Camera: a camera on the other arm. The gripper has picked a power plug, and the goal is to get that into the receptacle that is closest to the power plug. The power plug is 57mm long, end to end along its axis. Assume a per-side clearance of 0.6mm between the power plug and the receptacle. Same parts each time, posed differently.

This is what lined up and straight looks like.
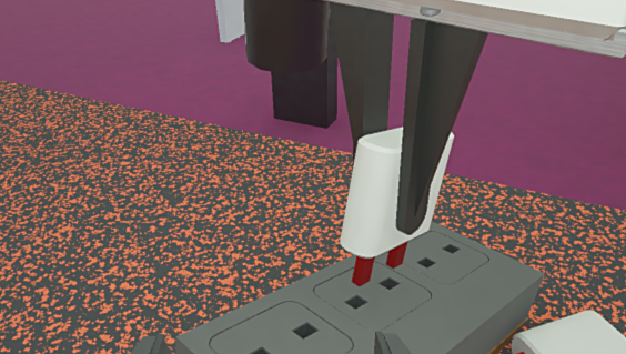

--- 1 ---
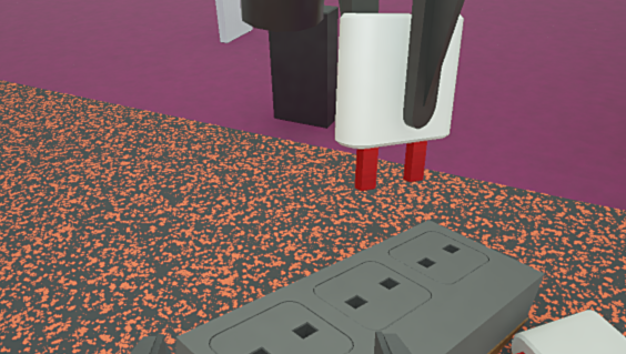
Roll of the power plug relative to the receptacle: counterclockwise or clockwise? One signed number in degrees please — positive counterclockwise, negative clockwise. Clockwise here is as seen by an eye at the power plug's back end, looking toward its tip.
-15
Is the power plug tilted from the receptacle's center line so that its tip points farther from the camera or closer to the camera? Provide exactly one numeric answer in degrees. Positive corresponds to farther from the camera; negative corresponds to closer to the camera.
-4
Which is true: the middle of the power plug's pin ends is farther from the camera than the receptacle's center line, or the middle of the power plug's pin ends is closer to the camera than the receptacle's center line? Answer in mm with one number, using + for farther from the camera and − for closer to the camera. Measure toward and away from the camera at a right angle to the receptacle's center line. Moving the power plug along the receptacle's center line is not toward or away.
-0.8
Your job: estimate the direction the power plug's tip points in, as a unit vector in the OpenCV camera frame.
[-0.01, 0.93, 0.37]

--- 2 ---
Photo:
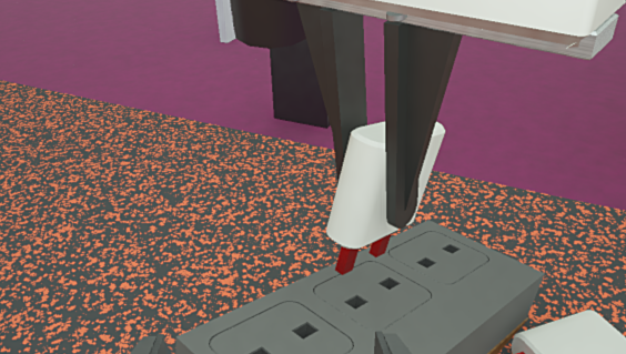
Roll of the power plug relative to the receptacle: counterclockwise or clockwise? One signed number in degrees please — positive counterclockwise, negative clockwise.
1
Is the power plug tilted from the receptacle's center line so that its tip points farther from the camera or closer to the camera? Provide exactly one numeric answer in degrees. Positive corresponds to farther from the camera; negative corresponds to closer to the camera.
3
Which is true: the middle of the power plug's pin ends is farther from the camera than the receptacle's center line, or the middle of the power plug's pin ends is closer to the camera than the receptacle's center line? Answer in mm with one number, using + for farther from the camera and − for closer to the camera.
2.4
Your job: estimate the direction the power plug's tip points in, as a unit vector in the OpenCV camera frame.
[-0.18, 0.84, 0.51]

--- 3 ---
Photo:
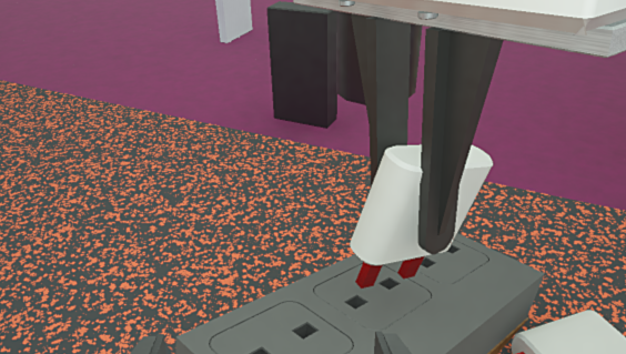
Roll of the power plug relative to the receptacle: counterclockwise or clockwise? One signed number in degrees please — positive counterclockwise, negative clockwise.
-14
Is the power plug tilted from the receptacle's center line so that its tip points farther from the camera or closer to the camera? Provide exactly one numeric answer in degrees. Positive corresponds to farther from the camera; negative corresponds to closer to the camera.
5
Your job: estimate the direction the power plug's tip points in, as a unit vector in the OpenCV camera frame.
[-0.23, 0.80, 0.55]

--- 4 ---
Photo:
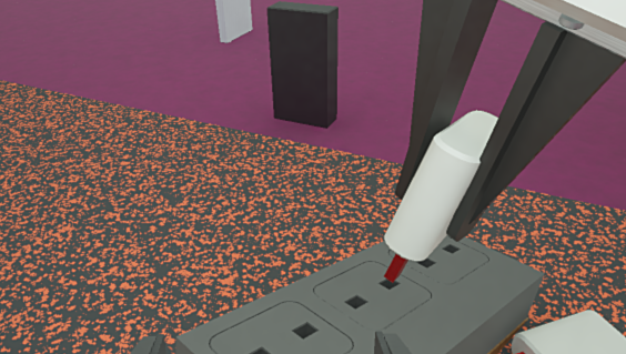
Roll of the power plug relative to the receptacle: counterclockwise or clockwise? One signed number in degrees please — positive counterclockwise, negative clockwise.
12
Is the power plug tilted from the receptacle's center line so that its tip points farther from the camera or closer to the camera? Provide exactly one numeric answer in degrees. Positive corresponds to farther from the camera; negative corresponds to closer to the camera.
7
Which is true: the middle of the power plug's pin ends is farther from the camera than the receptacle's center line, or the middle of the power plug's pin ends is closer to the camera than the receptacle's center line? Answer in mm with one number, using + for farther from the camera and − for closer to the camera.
-4.5
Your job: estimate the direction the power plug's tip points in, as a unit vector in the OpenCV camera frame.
[-0.27, 0.76, 0.59]

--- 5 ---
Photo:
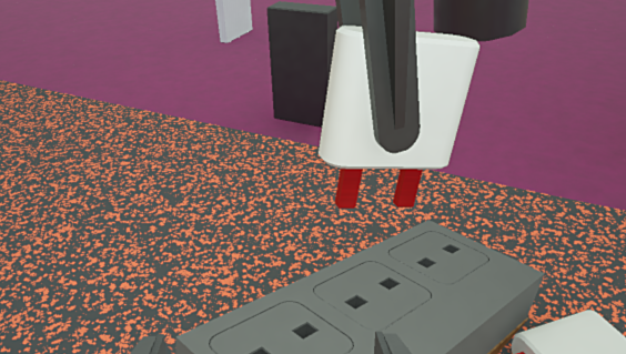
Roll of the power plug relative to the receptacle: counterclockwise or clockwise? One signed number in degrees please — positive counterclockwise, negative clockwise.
-29
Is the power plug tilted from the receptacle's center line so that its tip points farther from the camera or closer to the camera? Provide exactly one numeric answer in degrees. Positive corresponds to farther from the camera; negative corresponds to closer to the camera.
0
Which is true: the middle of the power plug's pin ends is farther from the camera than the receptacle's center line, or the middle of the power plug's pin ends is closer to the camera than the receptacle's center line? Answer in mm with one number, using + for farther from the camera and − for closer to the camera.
-11.6
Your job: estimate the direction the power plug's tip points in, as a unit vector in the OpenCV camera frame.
[-0.11, 0.88, 0.46]
